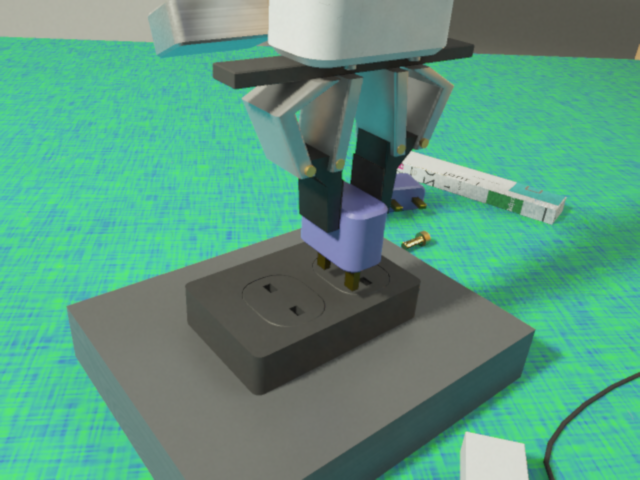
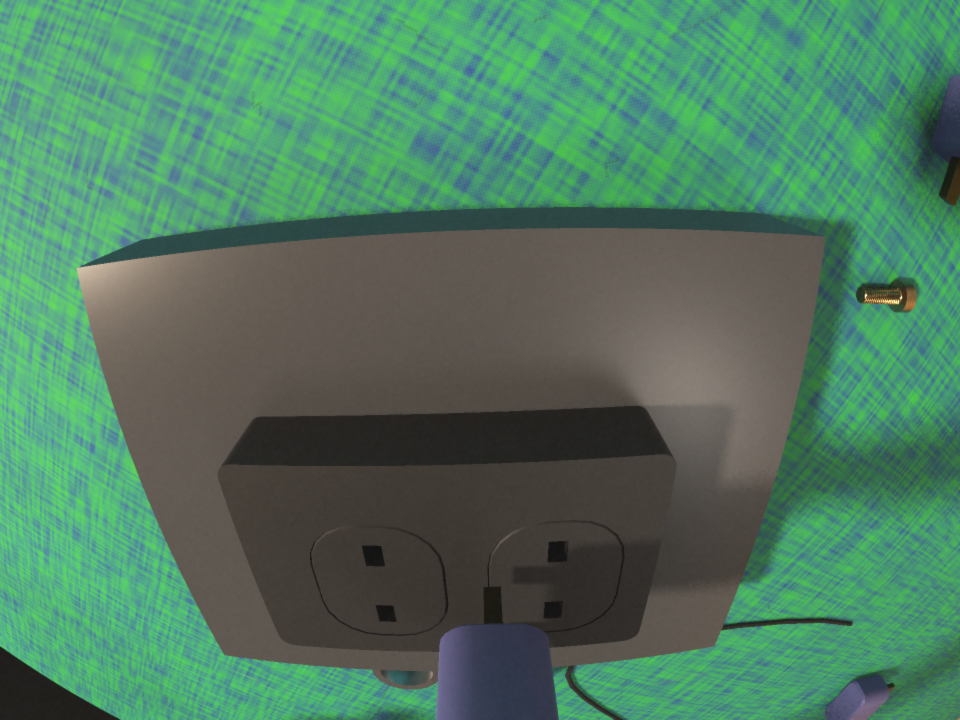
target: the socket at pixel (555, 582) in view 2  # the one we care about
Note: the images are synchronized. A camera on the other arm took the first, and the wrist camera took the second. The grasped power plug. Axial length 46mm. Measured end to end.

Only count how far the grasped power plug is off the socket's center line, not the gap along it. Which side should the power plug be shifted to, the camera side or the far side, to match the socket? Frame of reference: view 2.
The camera side, 5.7 mm.
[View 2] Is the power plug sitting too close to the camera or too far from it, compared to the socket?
Too far
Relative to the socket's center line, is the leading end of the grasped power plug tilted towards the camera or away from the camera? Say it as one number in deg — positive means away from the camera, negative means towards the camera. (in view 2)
0
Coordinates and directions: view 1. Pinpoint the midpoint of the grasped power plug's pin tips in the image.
(336, 277)
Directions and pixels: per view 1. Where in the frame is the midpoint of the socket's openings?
(350, 271)
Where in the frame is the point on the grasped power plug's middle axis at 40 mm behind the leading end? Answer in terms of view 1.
(343, 205)
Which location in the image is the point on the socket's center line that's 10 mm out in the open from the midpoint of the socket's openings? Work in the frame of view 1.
(352, 255)
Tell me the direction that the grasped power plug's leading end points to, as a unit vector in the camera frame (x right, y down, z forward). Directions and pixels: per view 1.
[-0.06, 0.87, 0.49]
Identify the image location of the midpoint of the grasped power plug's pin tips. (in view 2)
(491, 622)
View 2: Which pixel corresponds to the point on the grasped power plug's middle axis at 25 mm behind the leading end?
(494, 706)
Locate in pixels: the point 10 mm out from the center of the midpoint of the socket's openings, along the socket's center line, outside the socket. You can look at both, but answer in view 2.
(560, 612)
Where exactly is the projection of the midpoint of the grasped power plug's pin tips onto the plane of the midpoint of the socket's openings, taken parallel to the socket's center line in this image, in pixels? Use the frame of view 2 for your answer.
(490, 603)
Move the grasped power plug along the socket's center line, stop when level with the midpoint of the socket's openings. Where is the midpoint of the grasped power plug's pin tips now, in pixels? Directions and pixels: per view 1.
(335, 287)
